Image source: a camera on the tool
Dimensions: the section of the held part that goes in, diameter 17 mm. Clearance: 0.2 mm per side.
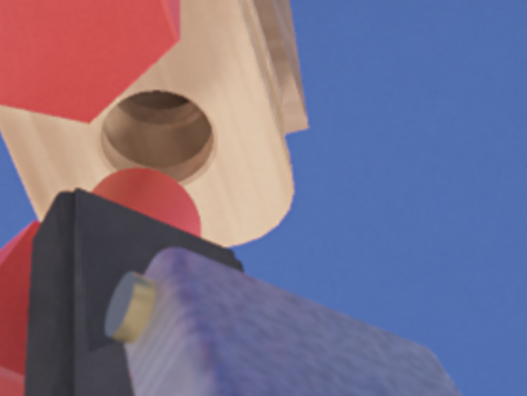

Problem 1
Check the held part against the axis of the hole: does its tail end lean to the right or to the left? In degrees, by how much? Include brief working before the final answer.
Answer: Tip at (142, 224)
10 mm back along its center line: (125, 254)
If it were straight, that would be at (139, 270)
The difference has a component of 14.7 px to the left
At about 7.51 px/mm, that's 14.7 / 7.51 = 2.0 mm
Its tail end leans asin(2.0 / 10) = 12° that way, so its tip points to the right
=> Left, 12°
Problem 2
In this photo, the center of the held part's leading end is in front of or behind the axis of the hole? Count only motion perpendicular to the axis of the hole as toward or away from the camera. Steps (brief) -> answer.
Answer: Tip at (142, 224), hole at (156, 141)
Gap along the axis ≈ 19.4 mm
Pushed straight in, it lands at (146, 147)
Its miss has a component of 6.7 px away from the viewer
Scale that way ≈ 5.44 px/mm
Offset = 6.7 / 5.44 = 1.2 mm
=> Behind
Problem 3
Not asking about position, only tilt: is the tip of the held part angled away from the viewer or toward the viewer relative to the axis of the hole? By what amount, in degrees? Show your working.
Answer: Tip at (142, 224)
10 mm back along its center line: (125, 254)
If it were straight, that would be at (139, 270)
The difference has a component of 13.0 px toward the viewer
At about 5.93 px/mm, that's 13.0 / 5.93 = 2.2 mm
Its tail end leans asin(2.2 / 10) = 13° that way, so its tip points away from the viewer
=> Away, 13°
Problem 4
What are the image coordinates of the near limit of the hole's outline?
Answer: (159, 92)
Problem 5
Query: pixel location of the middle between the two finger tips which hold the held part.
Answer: (60, 385)
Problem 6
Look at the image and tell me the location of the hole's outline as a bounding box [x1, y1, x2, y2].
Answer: [100, 92, 213, 187]
